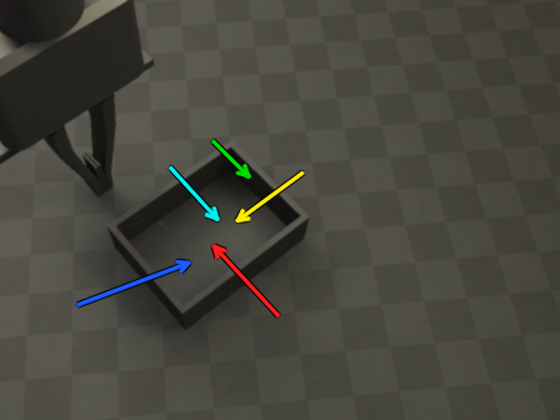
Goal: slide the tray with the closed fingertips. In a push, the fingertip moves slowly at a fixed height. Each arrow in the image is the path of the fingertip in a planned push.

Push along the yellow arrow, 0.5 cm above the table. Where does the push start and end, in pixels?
From [302, 173] to [237, 220]

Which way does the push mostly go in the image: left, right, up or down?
left

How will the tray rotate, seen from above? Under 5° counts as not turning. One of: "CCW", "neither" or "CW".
neither
